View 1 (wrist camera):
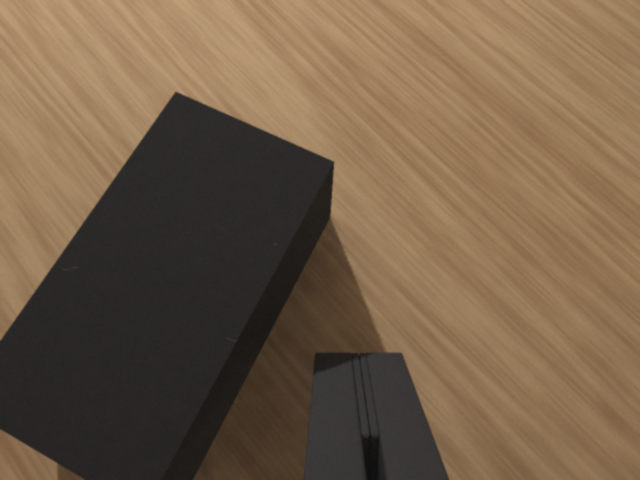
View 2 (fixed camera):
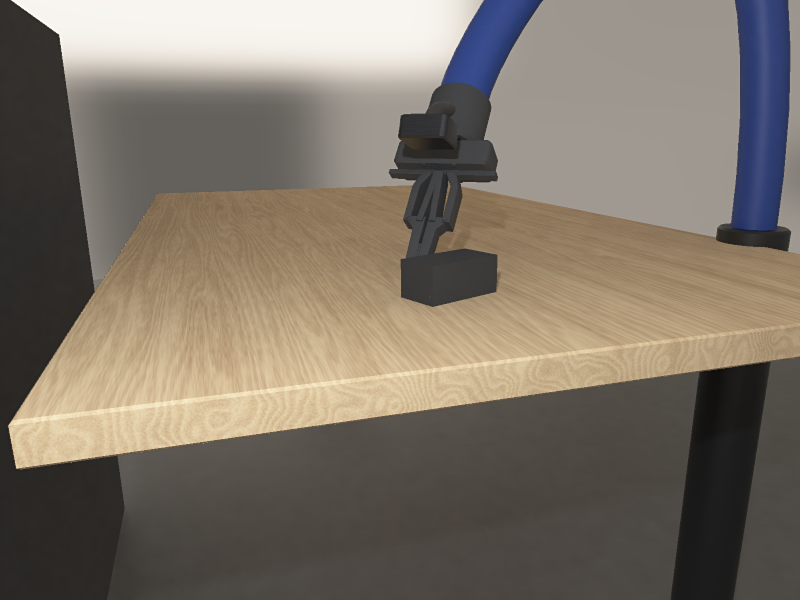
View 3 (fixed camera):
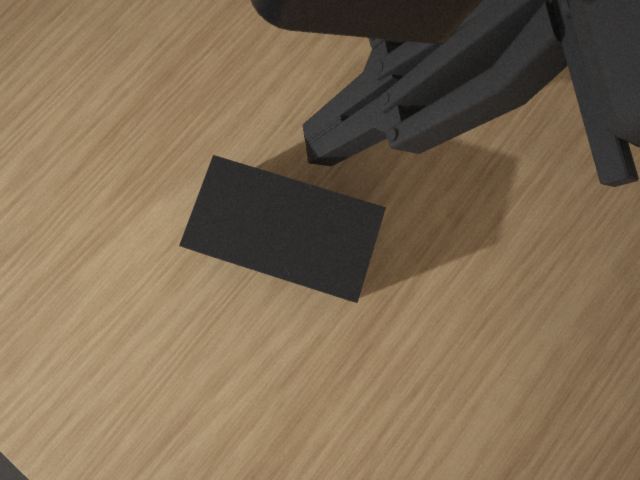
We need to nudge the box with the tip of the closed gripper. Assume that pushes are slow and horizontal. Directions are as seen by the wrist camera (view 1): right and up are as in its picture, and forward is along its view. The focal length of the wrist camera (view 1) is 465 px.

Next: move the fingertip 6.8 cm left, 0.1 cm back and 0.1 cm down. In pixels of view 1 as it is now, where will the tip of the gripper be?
[85, 383]

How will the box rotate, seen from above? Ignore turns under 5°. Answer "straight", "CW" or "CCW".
CW
